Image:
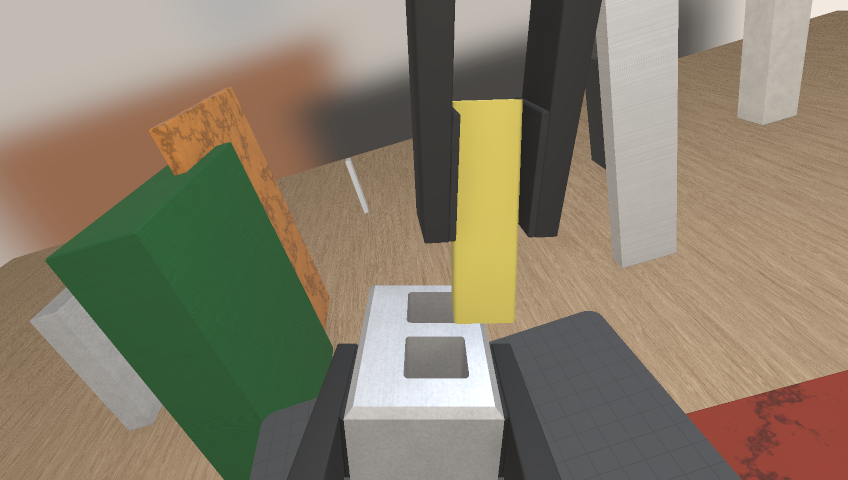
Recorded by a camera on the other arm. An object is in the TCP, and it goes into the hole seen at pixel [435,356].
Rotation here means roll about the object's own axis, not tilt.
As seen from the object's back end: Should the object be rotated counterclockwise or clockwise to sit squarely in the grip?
counterclockwise
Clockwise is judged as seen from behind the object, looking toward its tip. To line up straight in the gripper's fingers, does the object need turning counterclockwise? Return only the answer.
yes
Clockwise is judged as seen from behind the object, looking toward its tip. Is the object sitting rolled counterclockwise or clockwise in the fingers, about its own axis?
clockwise
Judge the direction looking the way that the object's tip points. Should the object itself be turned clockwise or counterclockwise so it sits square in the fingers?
counterclockwise
